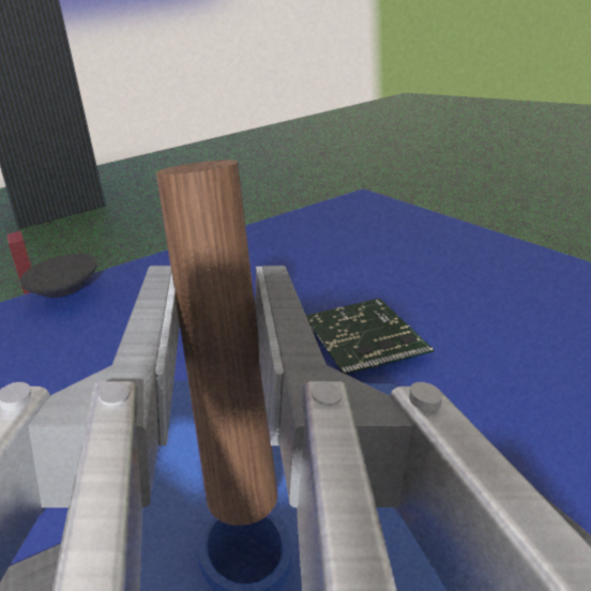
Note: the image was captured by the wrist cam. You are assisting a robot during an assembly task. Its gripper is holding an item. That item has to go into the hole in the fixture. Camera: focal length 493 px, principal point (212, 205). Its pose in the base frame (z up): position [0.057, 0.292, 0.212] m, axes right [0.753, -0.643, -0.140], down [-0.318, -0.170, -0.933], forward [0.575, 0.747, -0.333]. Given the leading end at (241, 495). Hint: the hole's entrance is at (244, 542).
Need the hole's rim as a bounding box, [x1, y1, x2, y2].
[207, 507, 282, 581]
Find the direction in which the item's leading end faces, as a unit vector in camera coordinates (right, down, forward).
[0.13, 0.97, 0.19]
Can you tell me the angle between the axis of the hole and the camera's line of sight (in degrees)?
36 degrees
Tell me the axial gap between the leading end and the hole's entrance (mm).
9.6 mm
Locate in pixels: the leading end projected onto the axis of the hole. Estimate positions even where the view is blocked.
(243, 514)
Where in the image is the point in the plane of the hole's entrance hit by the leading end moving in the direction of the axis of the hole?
(242, 522)
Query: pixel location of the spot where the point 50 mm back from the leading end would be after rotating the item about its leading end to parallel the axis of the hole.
(234, 325)
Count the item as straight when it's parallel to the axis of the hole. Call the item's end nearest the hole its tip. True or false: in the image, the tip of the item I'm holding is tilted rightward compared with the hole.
True
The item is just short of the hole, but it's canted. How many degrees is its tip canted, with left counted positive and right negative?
-5°
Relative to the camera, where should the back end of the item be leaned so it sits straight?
Toward the camera
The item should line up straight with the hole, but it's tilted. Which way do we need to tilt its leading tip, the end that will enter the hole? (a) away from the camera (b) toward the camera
a
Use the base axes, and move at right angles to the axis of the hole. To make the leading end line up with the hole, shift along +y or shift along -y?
-y
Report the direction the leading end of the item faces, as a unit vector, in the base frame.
[-0.10, -0.10, -0.99]
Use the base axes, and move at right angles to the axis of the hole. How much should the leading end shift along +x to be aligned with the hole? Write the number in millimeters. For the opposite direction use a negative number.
-3.3
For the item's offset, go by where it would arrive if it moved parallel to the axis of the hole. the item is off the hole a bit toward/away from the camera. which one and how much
away, 5.1 mm
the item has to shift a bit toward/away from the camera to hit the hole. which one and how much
toward, 5.1 mm
